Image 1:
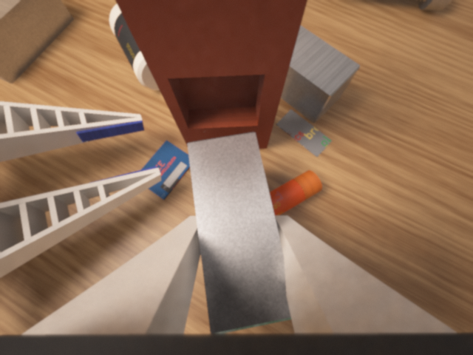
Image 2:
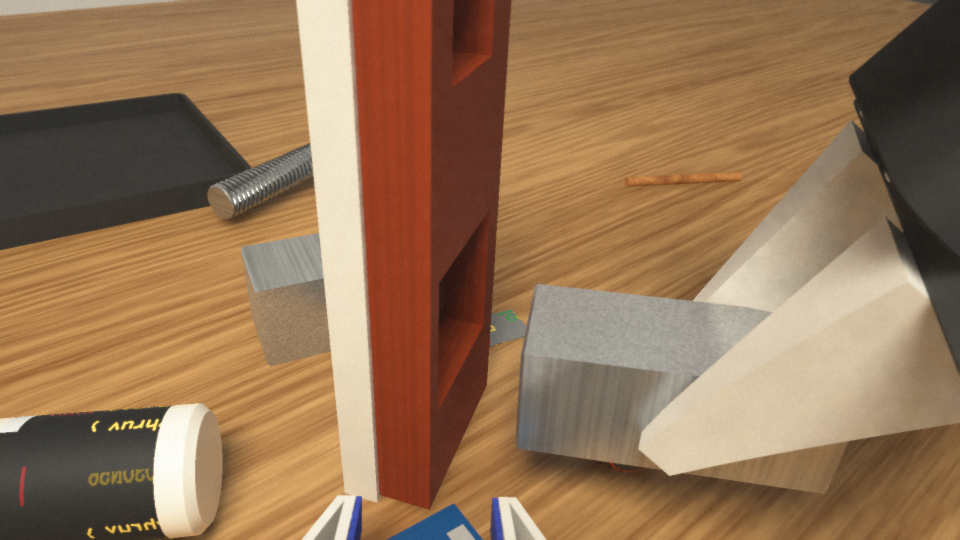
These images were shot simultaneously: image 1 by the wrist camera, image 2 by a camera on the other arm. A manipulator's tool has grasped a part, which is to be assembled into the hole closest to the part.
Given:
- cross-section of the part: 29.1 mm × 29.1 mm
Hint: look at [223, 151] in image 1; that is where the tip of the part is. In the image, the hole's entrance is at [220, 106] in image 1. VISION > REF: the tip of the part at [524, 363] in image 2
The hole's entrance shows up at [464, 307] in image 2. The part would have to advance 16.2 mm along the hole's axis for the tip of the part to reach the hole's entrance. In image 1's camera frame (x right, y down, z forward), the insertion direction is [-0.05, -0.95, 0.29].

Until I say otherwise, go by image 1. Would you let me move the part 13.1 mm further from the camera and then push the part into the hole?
No. That move goes the wrong way. Tilt the part's tail end 7° to the left, pivoting on its leading end. Shift the part 13.1 mm nearer to the camera. Then slide it straight in.
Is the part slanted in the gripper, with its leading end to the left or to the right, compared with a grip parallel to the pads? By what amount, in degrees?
left, 10°
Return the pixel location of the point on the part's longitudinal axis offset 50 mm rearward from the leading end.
[242, 258]
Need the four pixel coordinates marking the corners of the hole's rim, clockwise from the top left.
[167, 78], [265, 74], [257, 125], [188, 128]
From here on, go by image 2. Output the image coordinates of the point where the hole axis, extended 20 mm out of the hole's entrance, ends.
[544, 324]
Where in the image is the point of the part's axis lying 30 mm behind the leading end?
[647, 379]
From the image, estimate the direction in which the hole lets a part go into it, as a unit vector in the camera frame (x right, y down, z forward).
[-0.95, -0.19, 0.24]
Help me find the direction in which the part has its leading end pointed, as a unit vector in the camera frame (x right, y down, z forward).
[-0.98, -0.11, 0.14]
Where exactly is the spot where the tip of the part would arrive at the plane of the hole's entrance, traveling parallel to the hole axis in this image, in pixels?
[463, 349]
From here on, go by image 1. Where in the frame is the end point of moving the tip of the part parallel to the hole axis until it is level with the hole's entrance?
[222, 121]
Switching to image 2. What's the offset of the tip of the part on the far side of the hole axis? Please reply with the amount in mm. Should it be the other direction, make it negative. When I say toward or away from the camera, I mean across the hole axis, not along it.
+8.2
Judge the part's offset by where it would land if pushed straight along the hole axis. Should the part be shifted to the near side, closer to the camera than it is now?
Yes
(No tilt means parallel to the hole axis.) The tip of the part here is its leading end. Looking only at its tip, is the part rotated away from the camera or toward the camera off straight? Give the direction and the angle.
Toward the camera, 5°
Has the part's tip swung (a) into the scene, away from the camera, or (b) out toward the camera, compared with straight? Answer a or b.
b
